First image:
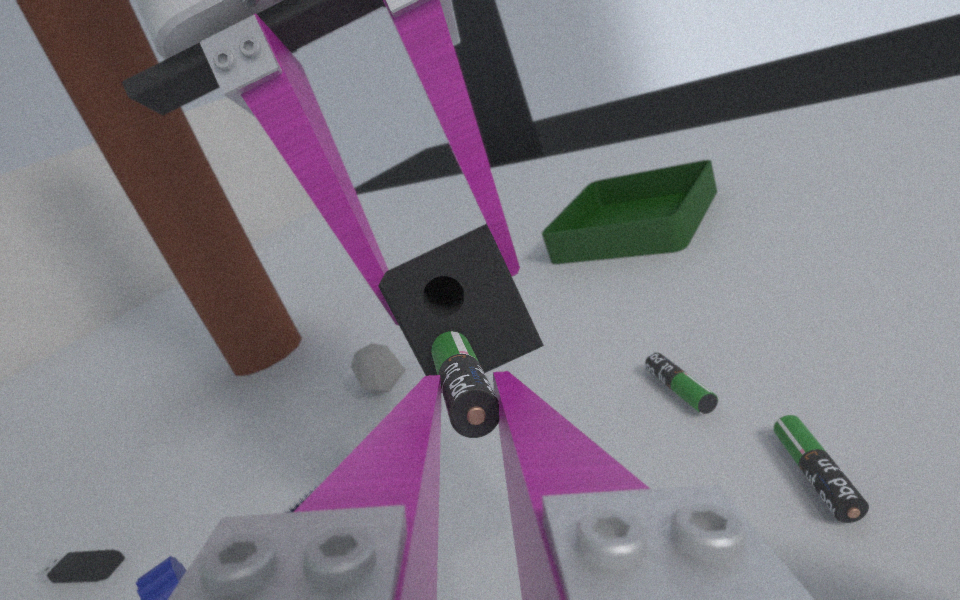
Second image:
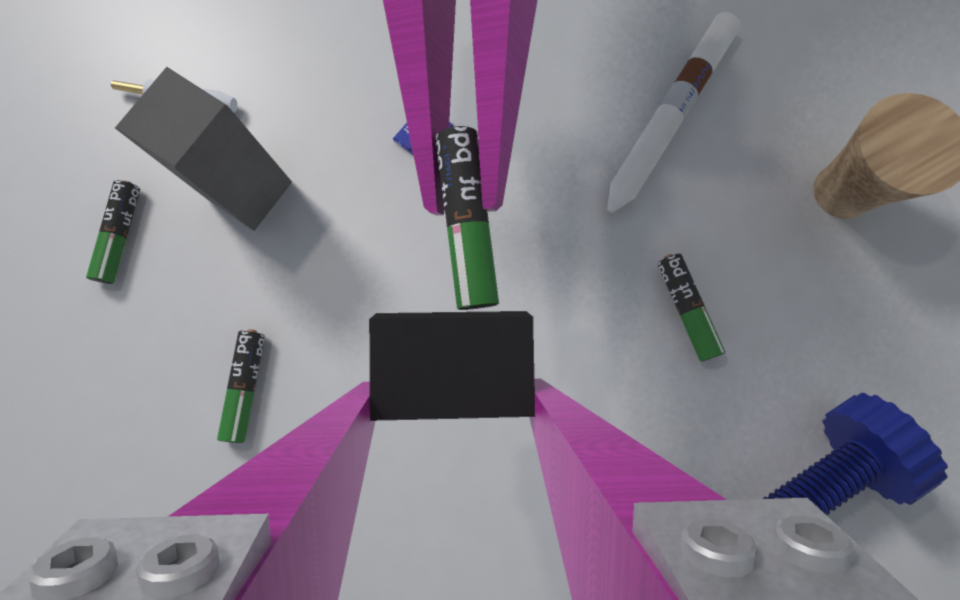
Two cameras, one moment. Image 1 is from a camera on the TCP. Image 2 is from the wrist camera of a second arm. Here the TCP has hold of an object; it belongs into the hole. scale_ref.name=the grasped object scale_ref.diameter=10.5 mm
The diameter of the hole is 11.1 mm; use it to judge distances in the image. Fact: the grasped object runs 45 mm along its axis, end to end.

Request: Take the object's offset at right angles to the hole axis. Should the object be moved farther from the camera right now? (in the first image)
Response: No

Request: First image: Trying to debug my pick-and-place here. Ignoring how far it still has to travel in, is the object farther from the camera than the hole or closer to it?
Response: Farther

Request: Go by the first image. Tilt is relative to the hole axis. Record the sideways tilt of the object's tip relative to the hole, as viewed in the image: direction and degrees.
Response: Left, 6°

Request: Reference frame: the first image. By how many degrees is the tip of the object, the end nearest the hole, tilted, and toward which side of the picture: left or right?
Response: 6° to the left

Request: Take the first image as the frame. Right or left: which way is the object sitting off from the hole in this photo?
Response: right

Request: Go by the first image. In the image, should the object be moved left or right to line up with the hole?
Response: Left

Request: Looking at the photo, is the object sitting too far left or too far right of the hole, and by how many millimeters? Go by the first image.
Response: Too far right, 2.0 mm
